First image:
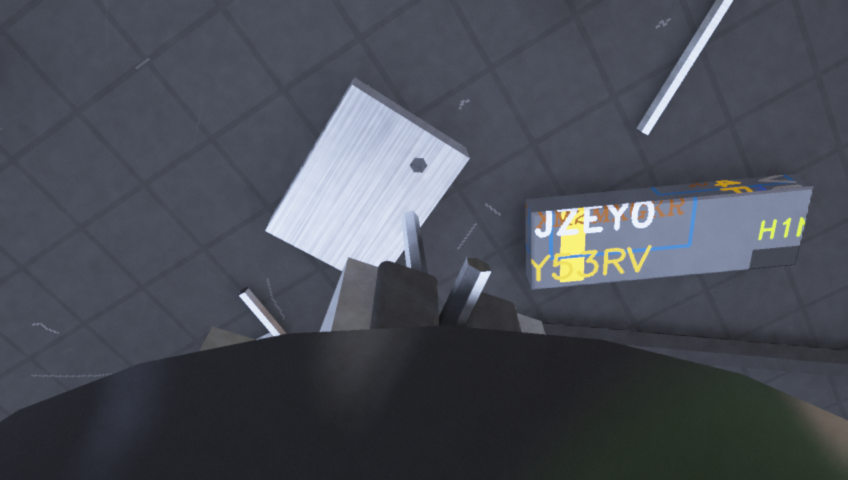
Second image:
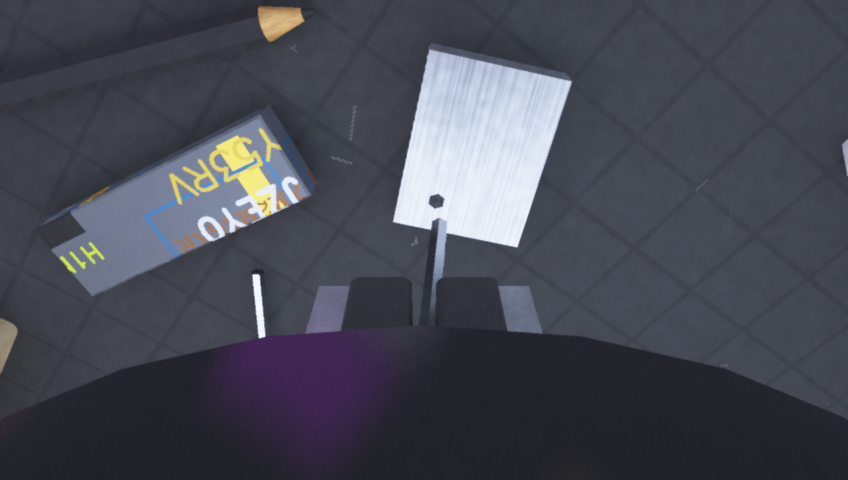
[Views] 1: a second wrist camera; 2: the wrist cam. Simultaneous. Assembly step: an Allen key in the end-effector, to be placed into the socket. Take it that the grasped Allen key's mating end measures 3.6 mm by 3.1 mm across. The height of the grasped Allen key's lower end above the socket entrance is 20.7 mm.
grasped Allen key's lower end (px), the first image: [409, 217]
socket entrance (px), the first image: [418, 165]
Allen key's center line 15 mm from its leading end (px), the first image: [414, 252]
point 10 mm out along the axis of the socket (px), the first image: [419, 181]
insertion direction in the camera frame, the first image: [-0.04, -0.46, 0.89]
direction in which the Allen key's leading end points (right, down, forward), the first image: [-0.08, -0.46, 0.89]
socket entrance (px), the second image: [436, 201]
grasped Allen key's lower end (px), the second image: [439, 224]
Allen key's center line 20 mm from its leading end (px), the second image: [433, 277]
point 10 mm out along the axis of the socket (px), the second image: [435, 219]
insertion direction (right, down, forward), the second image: [0.03, -0.48, 0.88]
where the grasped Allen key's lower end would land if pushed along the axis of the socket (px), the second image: [440, 184]
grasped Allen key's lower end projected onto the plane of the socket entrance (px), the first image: [408, 180]
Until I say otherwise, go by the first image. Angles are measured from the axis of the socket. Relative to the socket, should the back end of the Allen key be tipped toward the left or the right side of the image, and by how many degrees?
Toward the left side, 2 degrees
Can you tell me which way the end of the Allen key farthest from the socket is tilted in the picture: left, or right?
Right
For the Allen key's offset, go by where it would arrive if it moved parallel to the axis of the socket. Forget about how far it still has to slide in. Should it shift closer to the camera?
Yes
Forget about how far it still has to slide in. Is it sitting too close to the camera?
No
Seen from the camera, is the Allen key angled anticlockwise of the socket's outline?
Yes
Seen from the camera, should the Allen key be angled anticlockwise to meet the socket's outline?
No
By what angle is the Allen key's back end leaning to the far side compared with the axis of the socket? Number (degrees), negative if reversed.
0
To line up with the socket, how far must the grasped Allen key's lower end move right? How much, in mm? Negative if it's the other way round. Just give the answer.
3
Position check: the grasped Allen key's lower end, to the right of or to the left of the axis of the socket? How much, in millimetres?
3 mm left
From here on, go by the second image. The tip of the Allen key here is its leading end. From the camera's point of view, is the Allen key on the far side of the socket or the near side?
The near side
